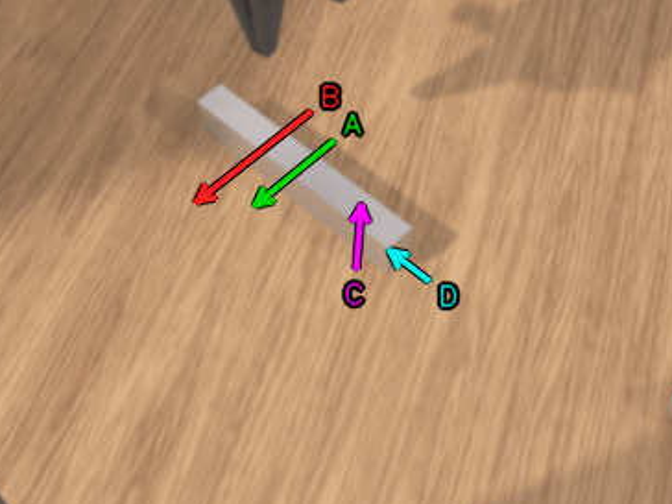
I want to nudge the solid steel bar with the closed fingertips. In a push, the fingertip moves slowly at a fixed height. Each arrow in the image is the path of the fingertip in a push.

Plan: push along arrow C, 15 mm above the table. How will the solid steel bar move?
It slides, and turns counterclockwise by about 15° (seen from above).
